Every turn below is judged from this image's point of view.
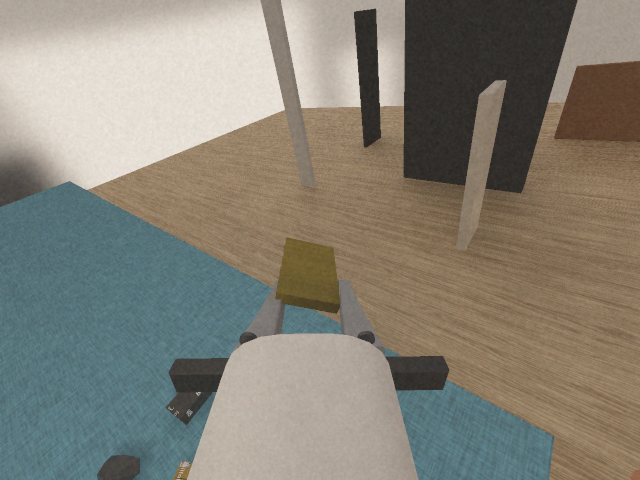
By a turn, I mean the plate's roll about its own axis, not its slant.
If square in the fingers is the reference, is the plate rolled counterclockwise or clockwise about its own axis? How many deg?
15 deg clockwise

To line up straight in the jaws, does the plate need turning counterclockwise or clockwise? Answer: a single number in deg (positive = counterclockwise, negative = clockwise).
+15
